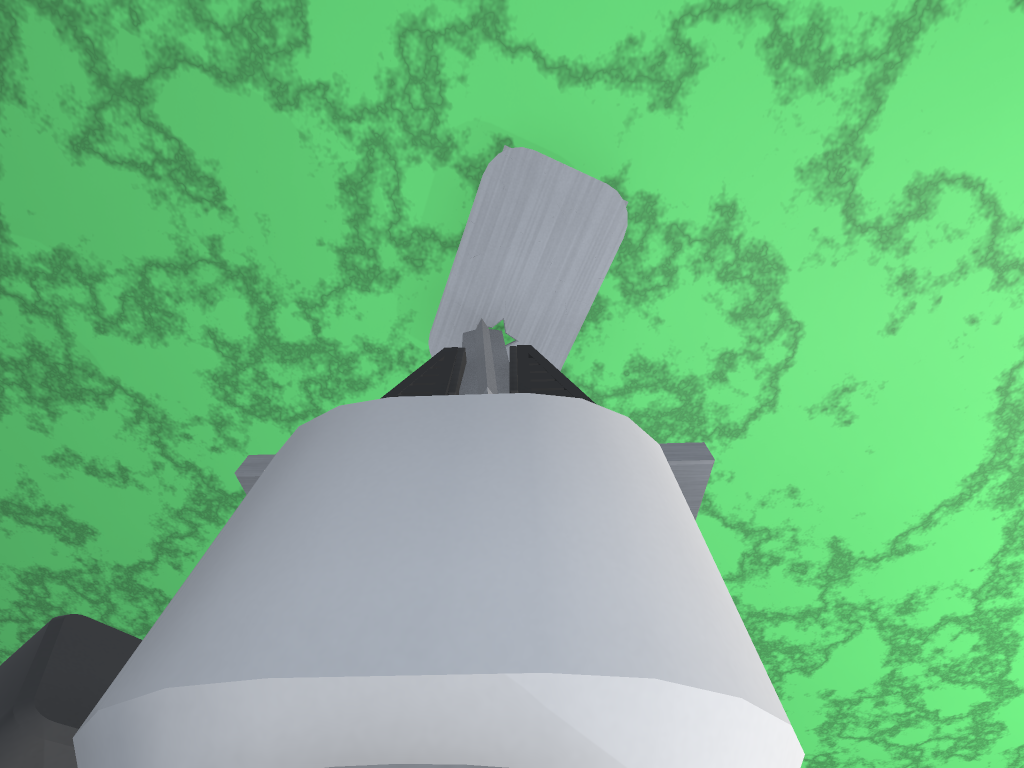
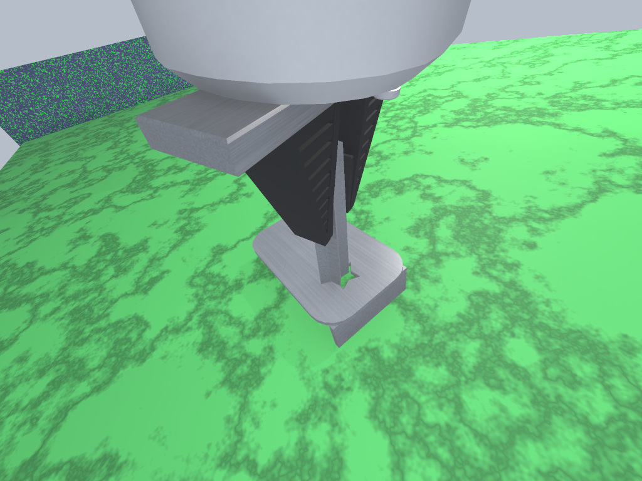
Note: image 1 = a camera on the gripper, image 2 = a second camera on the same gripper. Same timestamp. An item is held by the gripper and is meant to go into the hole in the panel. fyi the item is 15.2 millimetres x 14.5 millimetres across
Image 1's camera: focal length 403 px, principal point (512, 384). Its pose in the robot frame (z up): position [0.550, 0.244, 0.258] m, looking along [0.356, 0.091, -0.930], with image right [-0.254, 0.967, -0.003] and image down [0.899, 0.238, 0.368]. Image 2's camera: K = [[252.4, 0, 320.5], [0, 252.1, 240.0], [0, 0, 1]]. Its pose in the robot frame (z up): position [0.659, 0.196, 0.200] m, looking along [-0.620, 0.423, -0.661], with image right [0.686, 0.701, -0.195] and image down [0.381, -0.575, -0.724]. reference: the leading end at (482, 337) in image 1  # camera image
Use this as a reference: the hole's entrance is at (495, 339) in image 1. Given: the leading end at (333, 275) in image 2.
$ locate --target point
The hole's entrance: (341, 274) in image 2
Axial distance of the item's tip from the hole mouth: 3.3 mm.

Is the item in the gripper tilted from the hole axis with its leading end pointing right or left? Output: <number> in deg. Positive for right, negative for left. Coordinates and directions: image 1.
-6

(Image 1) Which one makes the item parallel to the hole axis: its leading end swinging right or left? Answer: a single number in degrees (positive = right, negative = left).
6

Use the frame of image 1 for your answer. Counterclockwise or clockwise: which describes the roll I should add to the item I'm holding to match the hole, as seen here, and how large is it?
Clockwise, 24°.

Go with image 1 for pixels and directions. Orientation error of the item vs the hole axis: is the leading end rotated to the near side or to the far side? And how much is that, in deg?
Near side, 2 degrees

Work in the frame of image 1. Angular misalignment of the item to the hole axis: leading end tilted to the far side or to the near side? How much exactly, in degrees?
Near side, 2 degrees

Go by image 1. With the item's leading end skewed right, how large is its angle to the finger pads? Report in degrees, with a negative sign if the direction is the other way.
-5

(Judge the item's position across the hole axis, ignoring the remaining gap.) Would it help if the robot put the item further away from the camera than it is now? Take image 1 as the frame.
Yes

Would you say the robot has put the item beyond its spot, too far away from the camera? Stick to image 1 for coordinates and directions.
No
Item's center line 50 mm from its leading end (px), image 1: (487, 392)
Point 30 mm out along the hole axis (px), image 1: (491, 363)
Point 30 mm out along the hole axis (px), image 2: (331, 229)
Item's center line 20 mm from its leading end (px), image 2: (329, 244)
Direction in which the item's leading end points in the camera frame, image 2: [0.10, 0.77, 0.63]
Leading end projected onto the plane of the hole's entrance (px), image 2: (334, 280)
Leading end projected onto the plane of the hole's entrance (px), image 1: (483, 335)

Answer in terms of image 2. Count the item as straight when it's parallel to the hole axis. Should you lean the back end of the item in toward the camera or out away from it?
toward

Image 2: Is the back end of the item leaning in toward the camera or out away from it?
away
